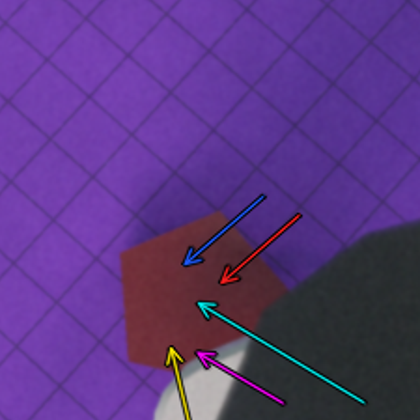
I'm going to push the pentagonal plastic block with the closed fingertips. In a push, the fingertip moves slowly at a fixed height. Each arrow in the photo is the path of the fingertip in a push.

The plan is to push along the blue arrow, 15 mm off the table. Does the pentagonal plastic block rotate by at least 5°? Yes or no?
Yes
